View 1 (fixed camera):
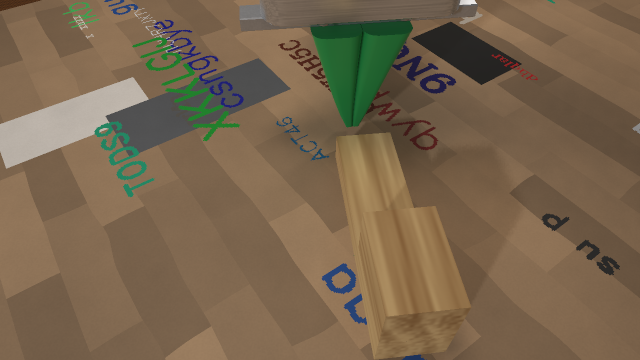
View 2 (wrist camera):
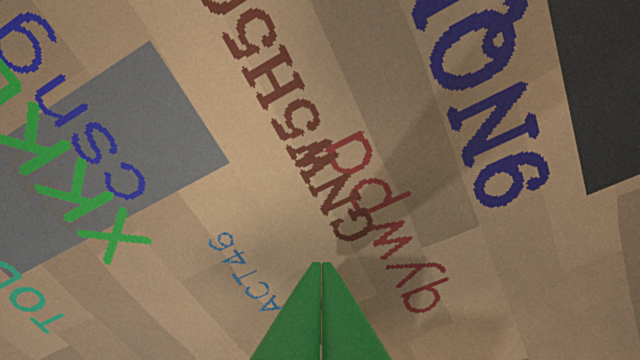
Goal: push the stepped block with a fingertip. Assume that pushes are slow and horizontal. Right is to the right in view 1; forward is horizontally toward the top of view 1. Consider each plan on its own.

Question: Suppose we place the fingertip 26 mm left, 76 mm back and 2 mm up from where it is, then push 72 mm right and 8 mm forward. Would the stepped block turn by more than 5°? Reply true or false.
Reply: true

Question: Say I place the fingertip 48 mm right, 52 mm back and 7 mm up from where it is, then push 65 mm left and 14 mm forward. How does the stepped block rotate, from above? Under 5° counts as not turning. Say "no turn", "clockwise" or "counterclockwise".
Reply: counterclockwise

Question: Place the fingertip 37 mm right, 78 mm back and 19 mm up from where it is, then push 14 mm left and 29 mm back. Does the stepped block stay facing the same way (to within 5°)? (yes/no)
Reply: no
